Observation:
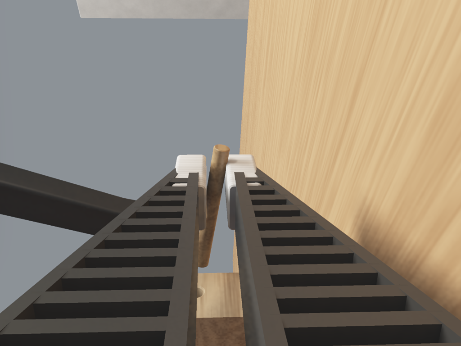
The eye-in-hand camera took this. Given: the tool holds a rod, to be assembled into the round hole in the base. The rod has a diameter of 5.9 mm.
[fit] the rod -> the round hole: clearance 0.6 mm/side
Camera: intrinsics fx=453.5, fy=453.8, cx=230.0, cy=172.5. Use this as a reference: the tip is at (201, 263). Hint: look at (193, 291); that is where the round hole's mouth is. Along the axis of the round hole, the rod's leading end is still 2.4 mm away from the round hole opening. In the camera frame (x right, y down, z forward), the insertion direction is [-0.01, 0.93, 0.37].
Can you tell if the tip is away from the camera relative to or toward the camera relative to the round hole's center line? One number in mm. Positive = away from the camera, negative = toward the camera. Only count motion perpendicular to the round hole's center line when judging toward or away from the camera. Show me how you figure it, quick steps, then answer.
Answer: Tip at (201, 263), round hole at (193, 291)
Gap along the axis ≈ 2.4 mm
Pushed straight in, it lands at (201, 268)
Its miss has a component of 22.6 px away from the camera
Scale that way ≈ 1.47 px/mm
Offset = 22.6 / 1.47 = 15.4 mm
Answer: 15.4
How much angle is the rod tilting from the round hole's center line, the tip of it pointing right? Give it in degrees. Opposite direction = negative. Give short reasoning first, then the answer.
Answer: Tip at (201, 263)
50 mm back along its center line: (220, 154)
If it were straight, that would be at (199, 148)
The difference has a component of 20.9 px right
At about 2.72 px/mm, that's 20.9 / 2.72 = 7.7 mm
Its rear end leans asin(7.7 / 50) = 9° that way, so its tip points left
Answer: -9
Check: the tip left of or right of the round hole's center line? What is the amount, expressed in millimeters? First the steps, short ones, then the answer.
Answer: Tip at (201, 263), round hole at (193, 291)
Gap along the axis ≈ 2.4 mm
Pushed straight in, it lands at (201, 268)
Its miss has a component of 7.8 px right
Scale that way ≈ 2.52 px/mm
Offset = 7.8 / 2.52 = 3.1 mm
Answer: right, 3.1 mm
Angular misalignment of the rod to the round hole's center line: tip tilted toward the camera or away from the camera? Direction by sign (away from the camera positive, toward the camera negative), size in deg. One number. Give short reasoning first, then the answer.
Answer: If it were straight, the rod would be seen about 57° from end-on
It's seen about 52° from end-on
Its rear end leans 57 - 52 = 5° toward the camera, so its tip points away from the camera
Answer: 5
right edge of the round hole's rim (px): (203, 291)
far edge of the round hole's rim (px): (193, 285)
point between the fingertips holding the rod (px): (215, 174)
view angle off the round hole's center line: 54°
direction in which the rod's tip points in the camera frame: [-0.17, 0.88, 0.45]
